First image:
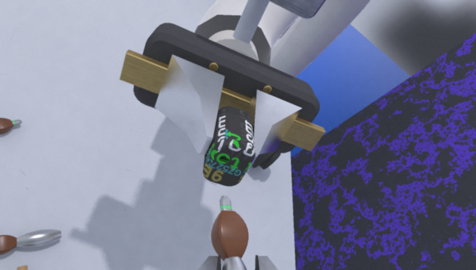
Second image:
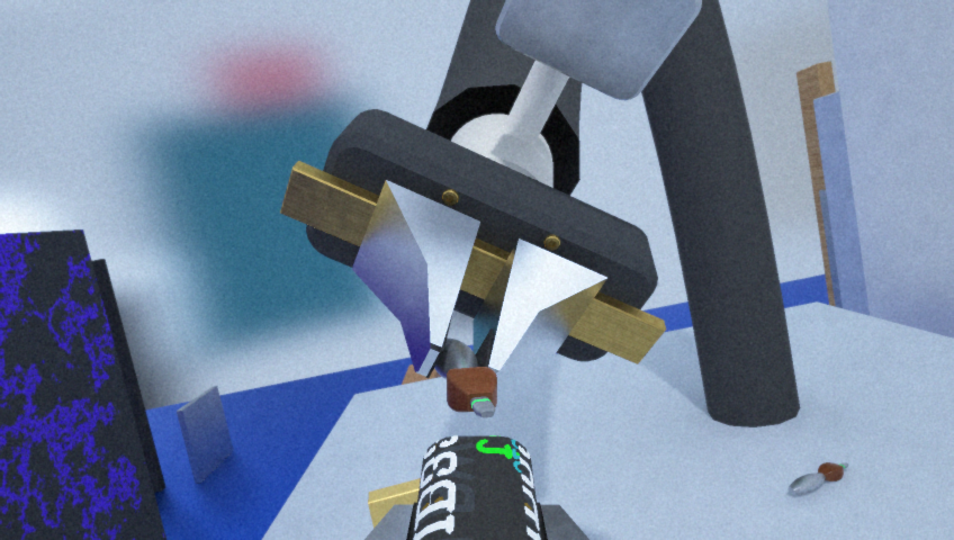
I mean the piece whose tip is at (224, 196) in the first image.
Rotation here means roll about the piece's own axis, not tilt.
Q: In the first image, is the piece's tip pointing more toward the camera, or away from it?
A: away
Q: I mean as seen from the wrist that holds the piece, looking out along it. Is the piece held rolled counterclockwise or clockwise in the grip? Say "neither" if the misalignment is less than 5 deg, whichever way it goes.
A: clockwise
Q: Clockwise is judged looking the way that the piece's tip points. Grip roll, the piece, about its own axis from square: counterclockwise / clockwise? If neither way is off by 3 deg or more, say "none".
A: clockwise
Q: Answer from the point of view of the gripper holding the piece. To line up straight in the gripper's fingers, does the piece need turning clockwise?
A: no
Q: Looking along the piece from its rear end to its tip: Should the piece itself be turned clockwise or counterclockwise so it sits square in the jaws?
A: counterclockwise
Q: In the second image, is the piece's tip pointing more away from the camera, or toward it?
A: toward
